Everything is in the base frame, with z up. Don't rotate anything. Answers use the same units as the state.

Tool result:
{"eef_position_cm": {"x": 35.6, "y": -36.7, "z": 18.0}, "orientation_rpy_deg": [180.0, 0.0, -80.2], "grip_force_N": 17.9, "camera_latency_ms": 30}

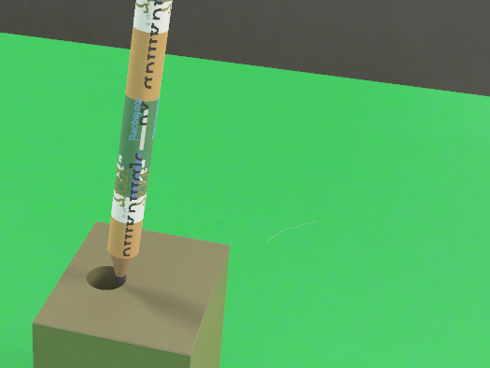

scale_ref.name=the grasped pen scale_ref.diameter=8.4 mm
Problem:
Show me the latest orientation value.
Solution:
[180.0, 0.0, -80.2]
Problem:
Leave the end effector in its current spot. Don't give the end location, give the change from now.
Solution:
{"x": 0.0, "y": 0.0, "z": 0.0}
